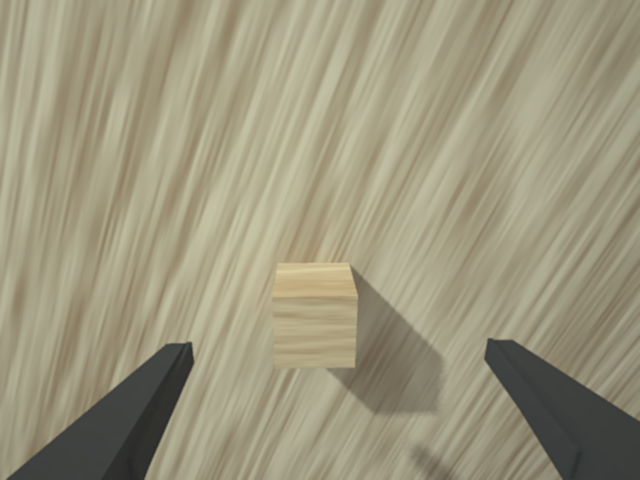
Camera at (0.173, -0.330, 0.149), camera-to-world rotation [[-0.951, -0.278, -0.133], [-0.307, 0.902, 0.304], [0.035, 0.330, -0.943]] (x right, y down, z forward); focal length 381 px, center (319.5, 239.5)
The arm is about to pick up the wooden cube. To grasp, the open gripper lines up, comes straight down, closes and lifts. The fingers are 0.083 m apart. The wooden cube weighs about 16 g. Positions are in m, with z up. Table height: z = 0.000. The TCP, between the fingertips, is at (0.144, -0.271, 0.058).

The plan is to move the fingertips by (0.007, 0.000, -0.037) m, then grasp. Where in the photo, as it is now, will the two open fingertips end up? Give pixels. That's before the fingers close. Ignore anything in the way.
(203, 285) and (426, 284)

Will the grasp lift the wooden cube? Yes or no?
Yes

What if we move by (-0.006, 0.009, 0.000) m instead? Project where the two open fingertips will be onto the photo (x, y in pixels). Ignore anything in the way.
(206, 382) and (488, 378)

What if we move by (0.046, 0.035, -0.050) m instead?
(100, 320) and (300, 318)

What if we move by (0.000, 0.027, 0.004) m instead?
(171, 434) and (452, 429)

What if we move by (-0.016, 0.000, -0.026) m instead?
(260, 317) and (493, 315)
